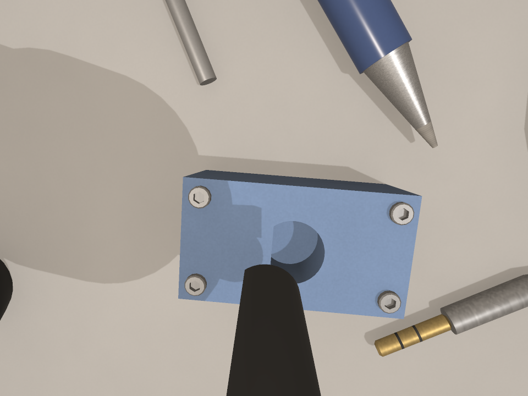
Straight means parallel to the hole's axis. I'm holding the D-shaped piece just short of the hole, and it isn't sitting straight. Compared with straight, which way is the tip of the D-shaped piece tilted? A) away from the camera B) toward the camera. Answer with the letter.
B
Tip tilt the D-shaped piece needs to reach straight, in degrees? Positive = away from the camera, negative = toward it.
+3.7°
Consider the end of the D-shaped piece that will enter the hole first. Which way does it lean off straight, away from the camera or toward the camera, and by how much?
Toward the camera, 3.7°
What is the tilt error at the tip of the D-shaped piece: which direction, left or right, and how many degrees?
Left, 2.0°
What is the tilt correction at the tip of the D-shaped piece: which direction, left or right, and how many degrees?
Right, 2.0°
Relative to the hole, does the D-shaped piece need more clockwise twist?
Yes.
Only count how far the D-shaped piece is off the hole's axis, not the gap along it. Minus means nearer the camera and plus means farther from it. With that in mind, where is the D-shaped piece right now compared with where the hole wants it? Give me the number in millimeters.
+5 mm
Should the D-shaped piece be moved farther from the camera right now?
No
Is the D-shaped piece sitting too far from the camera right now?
Yes
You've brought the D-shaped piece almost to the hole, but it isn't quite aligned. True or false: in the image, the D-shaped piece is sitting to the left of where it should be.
True
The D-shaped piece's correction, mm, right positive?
8 mm
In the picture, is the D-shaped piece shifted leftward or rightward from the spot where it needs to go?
It's shifted leftward.
